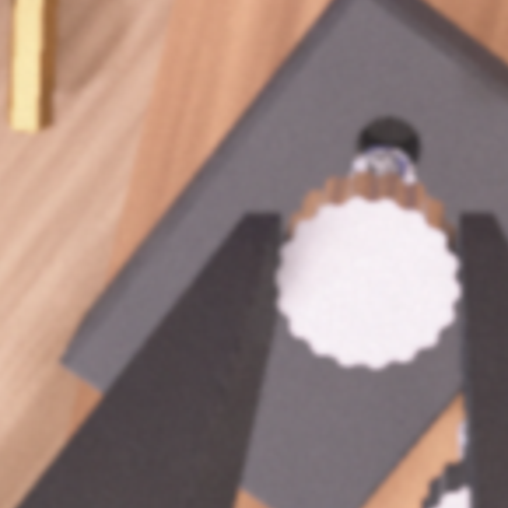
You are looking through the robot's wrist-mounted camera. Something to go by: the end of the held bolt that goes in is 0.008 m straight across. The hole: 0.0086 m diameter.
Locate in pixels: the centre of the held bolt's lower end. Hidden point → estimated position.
[382, 175]
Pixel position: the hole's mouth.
[388, 147]
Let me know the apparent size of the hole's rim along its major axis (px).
66
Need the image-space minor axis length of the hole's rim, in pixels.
63
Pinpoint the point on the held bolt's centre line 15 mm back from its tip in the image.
[375, 228]
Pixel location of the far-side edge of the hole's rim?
[385, 179]
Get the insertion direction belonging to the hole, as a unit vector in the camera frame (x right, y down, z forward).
[0.00, -0.20, 0.98]
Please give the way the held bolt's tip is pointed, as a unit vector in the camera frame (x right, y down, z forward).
[0.03, -0.25, 0.97]
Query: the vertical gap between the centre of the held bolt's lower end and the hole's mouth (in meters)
0.008
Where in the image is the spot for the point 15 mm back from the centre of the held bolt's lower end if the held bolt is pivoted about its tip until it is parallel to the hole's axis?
[378, 222]
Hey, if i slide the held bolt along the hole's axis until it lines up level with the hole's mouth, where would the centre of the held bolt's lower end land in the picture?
[384, 153]
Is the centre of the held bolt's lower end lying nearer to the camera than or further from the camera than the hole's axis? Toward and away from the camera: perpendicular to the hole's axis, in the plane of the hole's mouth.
further
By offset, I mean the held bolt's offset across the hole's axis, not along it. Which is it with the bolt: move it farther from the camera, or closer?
Move it closer to the camera, 1 mm.
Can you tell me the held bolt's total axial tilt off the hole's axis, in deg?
3
